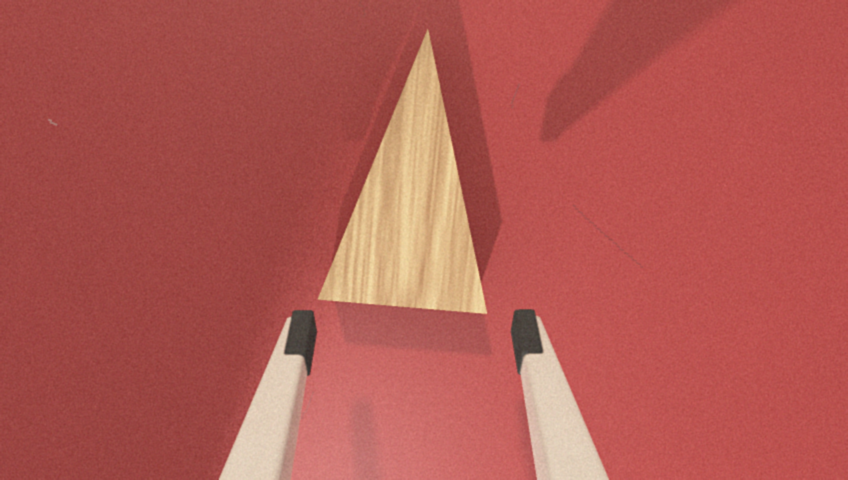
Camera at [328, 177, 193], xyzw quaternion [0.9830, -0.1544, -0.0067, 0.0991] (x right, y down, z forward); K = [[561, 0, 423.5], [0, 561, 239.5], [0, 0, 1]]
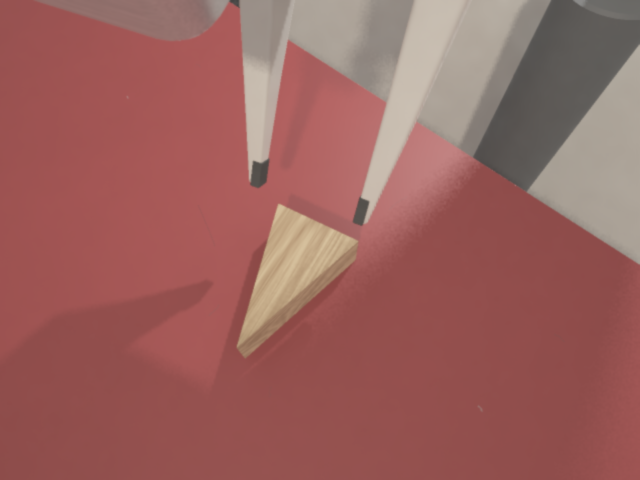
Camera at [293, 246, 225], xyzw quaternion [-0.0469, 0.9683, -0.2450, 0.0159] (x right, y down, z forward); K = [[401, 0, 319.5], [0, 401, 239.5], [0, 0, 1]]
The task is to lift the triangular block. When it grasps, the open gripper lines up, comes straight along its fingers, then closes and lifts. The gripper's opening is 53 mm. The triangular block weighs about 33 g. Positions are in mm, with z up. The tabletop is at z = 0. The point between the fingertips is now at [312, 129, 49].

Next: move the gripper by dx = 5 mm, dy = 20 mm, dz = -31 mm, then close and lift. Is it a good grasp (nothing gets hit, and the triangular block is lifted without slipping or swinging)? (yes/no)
yes

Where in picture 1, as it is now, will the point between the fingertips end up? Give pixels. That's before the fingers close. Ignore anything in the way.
[409, 225]

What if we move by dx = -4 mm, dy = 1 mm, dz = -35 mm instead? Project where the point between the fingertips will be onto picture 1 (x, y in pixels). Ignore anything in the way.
[401, 284]

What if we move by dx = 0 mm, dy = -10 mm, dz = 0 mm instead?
[425, 352]

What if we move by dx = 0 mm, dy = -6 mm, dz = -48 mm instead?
[419, 290]
